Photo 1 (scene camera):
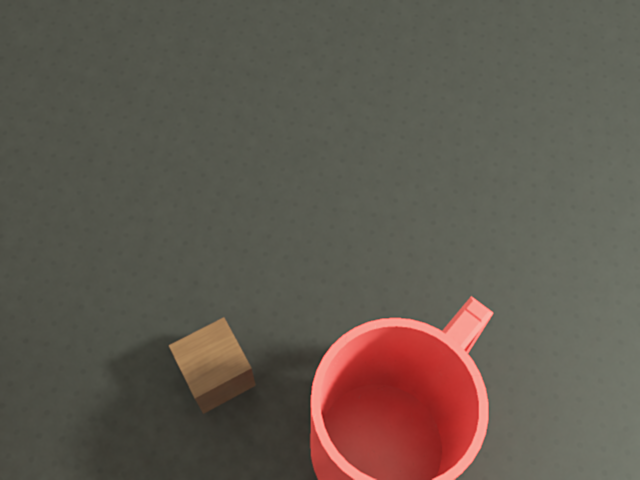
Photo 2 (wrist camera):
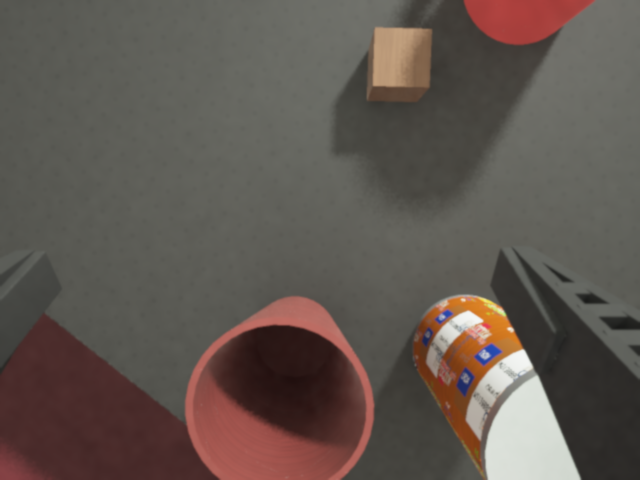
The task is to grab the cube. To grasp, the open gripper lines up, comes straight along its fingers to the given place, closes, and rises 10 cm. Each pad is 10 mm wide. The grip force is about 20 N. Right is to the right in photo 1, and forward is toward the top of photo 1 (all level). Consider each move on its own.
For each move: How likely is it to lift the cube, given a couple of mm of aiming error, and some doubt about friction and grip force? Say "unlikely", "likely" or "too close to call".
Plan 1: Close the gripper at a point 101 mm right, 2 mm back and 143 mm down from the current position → unlikely
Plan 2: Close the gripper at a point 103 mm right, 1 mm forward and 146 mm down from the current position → too close to call
